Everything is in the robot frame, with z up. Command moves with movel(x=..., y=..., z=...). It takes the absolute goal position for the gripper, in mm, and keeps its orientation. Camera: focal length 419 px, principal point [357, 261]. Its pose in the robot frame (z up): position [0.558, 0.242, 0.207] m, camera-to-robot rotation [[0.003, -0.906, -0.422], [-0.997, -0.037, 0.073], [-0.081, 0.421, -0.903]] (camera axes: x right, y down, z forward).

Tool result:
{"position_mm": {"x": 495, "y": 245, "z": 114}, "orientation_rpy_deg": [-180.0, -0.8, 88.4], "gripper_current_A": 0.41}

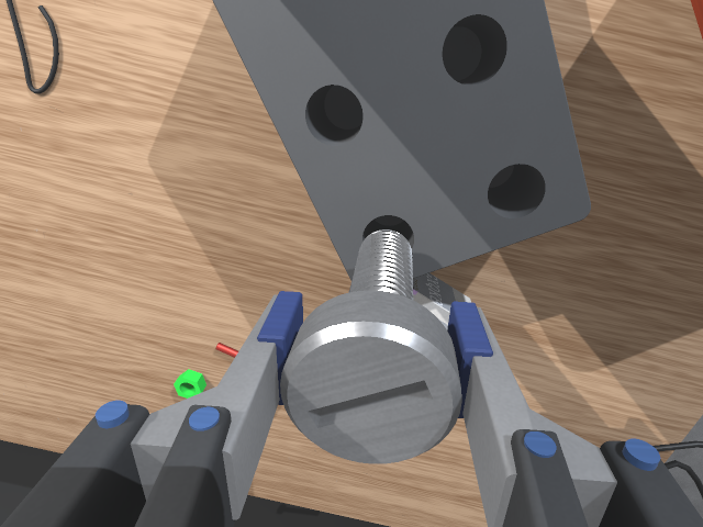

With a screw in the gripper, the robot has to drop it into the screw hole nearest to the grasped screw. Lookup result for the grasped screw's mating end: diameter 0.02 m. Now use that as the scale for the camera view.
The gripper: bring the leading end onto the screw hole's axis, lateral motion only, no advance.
movel(x=496, y=244, z=114)

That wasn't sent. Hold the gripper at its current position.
movel(x=495, y=245, z=114)
